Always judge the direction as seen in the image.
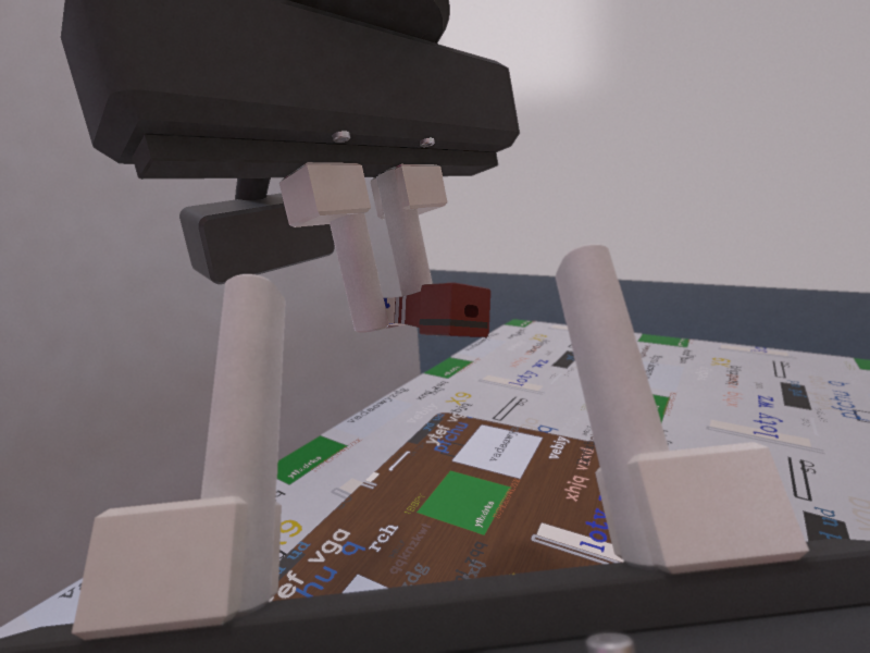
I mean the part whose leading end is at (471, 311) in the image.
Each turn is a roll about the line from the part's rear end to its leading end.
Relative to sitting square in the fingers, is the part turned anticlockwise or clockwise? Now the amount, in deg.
Clockwise, 16.6°

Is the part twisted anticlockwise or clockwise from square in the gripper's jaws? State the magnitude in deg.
Clockwise, 16.6°

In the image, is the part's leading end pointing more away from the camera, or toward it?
Toward
